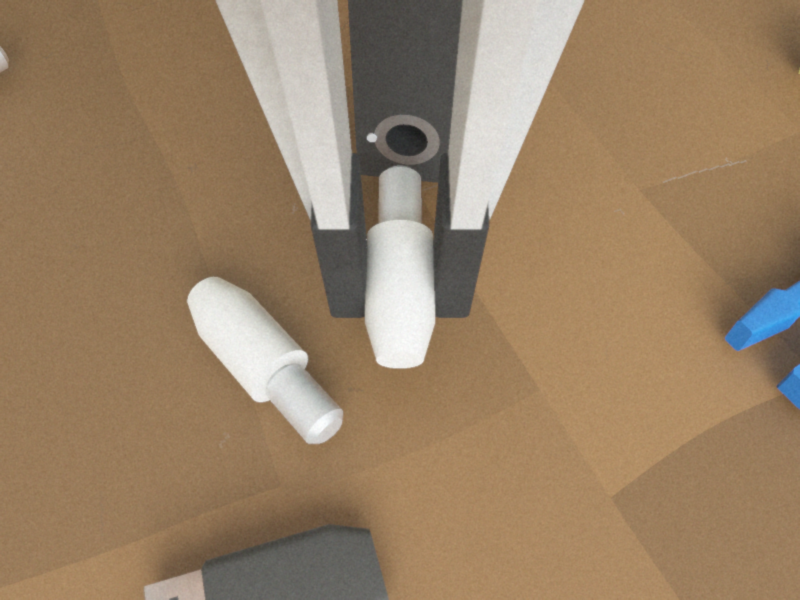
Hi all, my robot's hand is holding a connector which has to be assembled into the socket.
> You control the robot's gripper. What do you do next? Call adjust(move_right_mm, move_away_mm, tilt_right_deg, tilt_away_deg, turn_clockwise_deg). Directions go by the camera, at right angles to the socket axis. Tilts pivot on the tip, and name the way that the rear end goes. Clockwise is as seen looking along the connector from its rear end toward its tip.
adjust(0.2, 2.0, -8, -8, 0)
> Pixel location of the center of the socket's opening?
x=406, y=140
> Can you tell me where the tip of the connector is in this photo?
x=399, y=174
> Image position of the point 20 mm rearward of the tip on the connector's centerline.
x=399, y=266
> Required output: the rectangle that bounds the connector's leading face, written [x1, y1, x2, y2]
[385, 165, 414, 182]
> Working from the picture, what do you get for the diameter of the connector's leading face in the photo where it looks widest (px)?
29
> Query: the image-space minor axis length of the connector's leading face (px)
17
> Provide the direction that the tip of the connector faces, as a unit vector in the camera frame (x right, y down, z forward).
[0.00, -0.91, 0.42]
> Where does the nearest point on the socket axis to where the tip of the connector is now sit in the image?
x=399, y=181
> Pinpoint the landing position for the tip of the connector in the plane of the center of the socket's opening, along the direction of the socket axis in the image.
x=407, y=133
